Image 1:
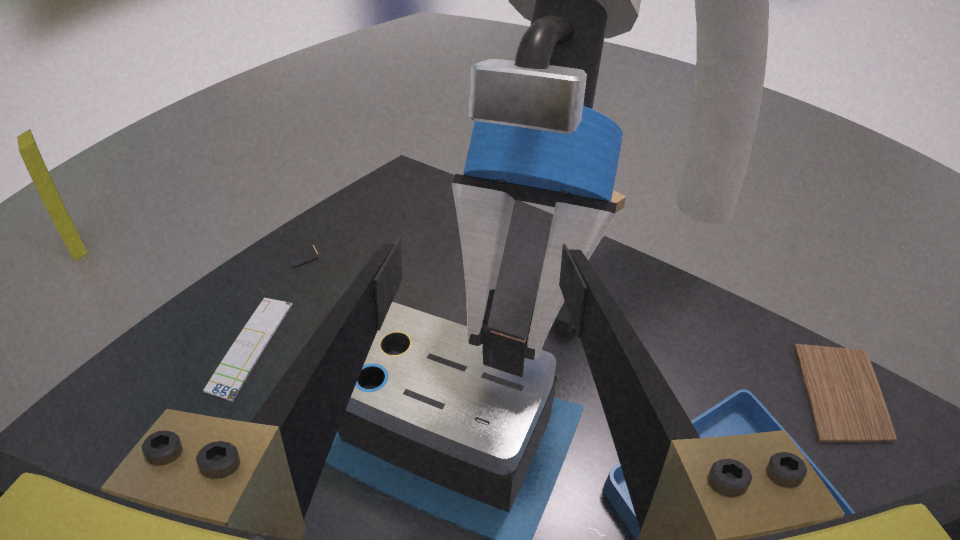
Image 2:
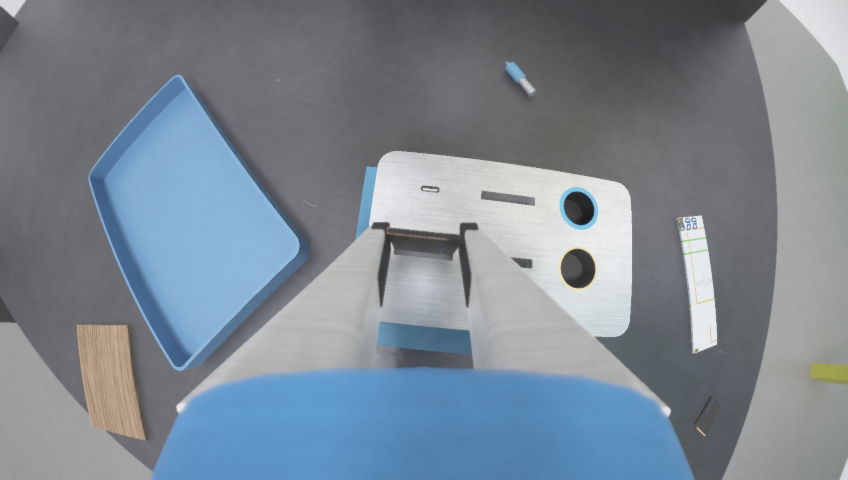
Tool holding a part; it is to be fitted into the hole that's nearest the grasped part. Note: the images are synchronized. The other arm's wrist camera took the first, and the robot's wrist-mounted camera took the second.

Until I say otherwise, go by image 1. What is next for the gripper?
It's lined up and straight, so slide it straight in.

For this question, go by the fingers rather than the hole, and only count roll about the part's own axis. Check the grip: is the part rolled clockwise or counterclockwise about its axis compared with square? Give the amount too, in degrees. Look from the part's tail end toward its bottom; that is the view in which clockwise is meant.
Clockwise, 6°
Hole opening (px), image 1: x=502, y=381
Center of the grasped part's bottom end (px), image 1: x=502, y=369
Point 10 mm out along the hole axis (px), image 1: x=502, y=371
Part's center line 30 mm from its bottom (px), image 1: x=503, y=335
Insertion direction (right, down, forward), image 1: [0.02, 0.75, 0.66]
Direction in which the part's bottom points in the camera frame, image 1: [0.02, 0.75, 0.66]
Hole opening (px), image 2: x=423, y=252
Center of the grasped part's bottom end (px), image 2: x=423, y=249
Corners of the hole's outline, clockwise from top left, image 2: x=394, y=245, x=453, y=251, x=452, y=260, x=393, y=254
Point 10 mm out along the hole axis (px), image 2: x=423, y=249
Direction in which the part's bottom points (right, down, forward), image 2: [-0.02, 0.18, 0.98]
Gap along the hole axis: 11.5 mm
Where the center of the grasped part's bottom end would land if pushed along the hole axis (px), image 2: x=423, y=253
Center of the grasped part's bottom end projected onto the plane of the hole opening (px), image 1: x=502, y=381
